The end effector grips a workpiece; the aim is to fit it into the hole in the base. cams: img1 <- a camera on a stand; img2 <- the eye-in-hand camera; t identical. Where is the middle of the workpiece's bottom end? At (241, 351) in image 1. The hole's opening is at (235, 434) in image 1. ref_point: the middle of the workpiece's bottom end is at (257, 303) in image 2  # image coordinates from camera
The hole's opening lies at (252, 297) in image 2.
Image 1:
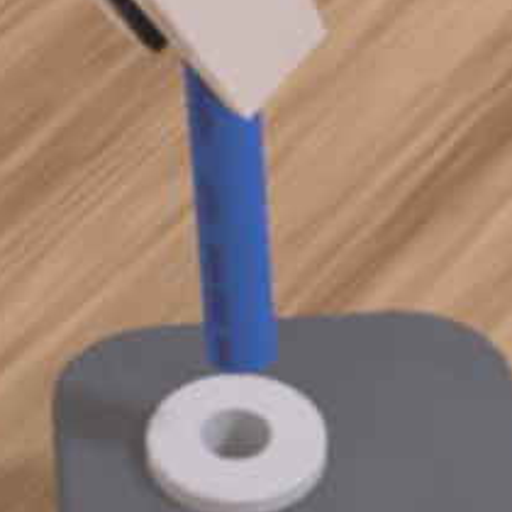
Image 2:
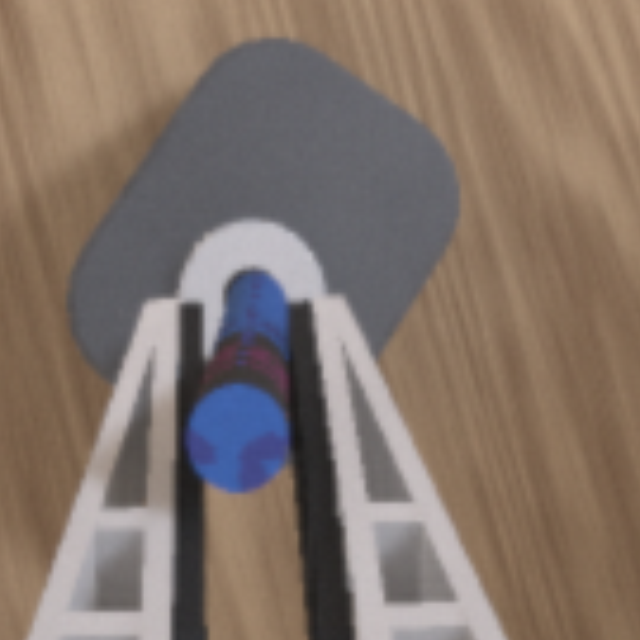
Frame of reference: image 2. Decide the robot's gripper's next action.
Tilt the workpiece's tail end 3.2 deg right, pivoting on its tip. Shift the workpiece 1 mm down in the image. Then guide it straight in.
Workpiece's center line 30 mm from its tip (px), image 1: (224, 120)
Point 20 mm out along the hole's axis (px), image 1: (233, 295)
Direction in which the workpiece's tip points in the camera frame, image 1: [0.12, 0.79, 0.60]
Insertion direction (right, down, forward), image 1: [0.08, 0.77, 0.63]
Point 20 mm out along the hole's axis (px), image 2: (257, 318)
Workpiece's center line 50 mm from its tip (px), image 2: (246, 379)
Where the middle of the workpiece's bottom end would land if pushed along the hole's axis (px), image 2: (254, 292)
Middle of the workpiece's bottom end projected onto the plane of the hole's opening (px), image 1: (242, 432)
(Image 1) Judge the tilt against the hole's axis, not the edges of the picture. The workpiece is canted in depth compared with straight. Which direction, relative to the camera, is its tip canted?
Toward the camera
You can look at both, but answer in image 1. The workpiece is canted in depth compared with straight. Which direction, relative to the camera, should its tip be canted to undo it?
Away from the camera
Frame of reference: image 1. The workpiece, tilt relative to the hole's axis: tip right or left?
Right
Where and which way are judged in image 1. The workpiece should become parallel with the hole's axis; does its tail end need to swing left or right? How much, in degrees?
Right, 2.3 deg
